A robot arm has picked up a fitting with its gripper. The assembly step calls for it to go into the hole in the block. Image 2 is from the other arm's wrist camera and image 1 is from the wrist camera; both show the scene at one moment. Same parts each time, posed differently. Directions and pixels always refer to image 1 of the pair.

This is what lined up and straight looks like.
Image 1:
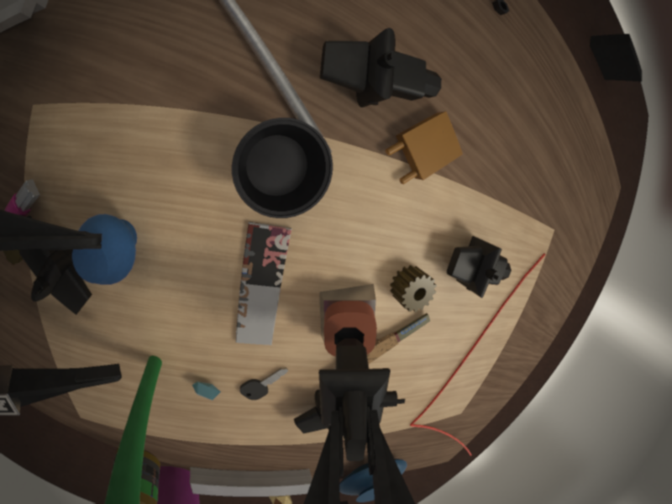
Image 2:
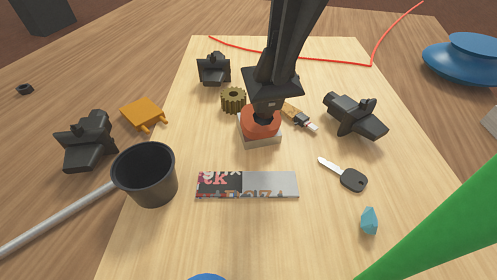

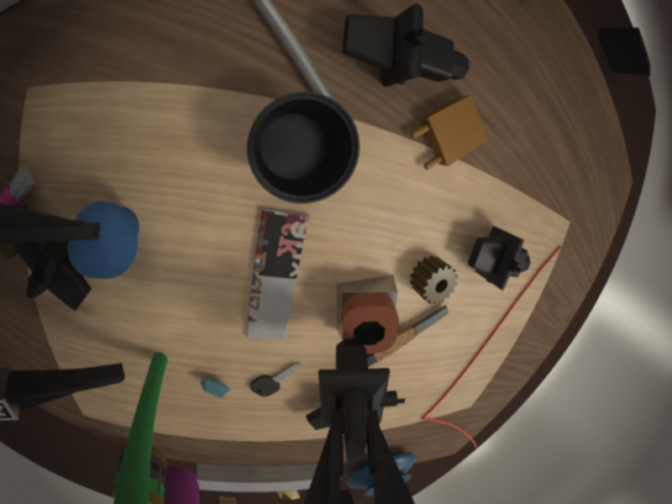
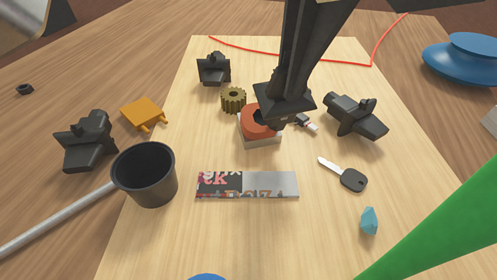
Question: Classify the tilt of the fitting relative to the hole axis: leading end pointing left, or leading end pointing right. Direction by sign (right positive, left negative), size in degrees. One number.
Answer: -1.1

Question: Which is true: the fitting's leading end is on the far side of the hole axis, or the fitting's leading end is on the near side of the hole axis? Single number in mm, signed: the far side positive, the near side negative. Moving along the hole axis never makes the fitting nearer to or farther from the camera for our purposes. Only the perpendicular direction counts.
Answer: 7

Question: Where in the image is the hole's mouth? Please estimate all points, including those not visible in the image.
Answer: x=369, y=333

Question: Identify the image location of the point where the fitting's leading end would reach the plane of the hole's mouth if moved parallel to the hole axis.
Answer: x=349, y=345

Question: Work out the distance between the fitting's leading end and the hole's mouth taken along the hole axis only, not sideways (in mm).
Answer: 2

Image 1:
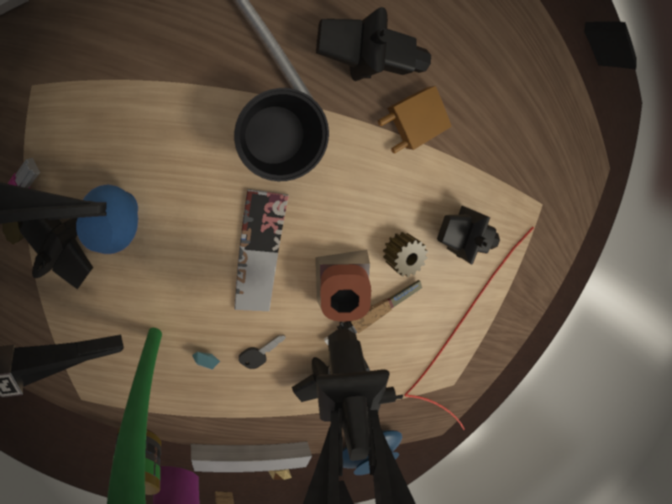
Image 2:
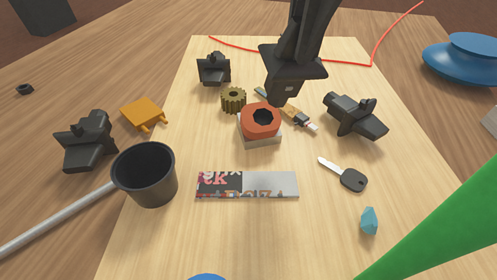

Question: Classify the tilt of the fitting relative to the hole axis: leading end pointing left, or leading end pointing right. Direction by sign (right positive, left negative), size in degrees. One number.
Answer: -2.9

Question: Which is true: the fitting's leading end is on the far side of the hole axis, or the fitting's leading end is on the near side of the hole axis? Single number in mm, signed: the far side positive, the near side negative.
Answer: 5

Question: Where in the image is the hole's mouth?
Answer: x=345, y=301

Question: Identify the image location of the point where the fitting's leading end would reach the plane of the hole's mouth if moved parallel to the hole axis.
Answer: x=339, y=309

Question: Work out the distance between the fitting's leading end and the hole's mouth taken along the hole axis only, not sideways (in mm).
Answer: 26
